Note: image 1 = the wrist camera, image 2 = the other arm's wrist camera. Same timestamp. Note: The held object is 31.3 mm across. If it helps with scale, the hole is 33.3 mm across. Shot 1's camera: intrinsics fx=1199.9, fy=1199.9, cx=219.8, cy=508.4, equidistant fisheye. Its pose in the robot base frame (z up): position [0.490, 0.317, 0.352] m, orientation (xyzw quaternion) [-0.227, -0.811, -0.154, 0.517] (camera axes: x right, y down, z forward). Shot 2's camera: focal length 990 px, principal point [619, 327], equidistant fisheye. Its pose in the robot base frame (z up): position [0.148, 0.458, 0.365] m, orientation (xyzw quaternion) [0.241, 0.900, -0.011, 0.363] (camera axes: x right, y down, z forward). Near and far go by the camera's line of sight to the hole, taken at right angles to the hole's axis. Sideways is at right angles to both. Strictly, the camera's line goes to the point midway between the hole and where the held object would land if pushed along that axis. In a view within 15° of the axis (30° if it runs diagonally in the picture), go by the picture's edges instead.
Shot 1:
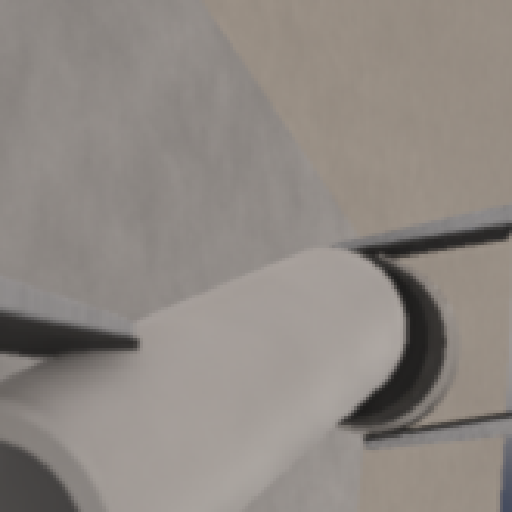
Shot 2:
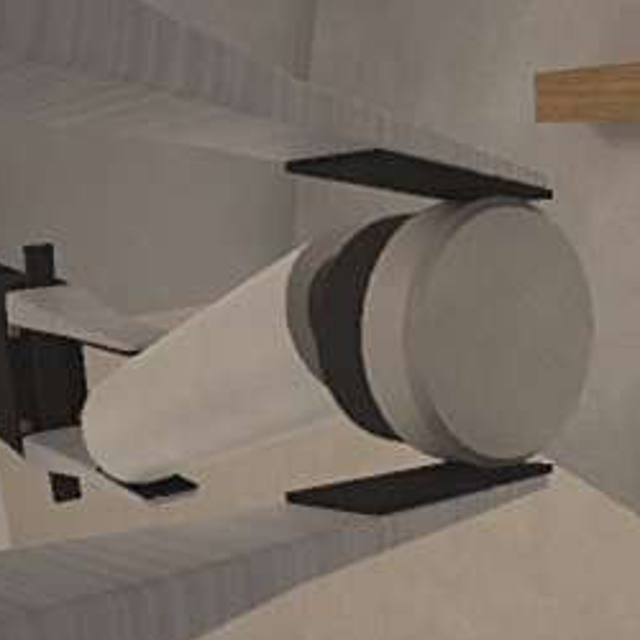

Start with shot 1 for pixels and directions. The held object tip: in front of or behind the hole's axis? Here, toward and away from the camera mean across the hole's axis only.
Behind
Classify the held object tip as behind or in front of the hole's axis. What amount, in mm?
Behind, 1.7 mm
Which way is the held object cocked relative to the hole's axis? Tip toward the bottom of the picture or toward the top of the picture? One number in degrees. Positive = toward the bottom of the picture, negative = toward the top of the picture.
-16
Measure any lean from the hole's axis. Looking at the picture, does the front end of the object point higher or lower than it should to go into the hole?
higher
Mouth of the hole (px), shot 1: [350, 338]
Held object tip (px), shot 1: [329, 325]
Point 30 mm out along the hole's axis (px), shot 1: [310, 325]
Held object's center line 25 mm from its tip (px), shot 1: [288, 350]
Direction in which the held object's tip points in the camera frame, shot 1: [0.38, -0.32, 0.87]
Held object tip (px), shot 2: [365, 314]
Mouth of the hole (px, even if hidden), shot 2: [406, 328]
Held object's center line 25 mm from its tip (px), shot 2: [297, 347]
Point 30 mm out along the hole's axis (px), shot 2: [302, 323]
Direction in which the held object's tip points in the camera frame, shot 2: [0.72, -0.24, -0.66]
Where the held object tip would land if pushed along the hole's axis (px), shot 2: [411, 315]
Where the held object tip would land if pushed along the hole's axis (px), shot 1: [344, 330]
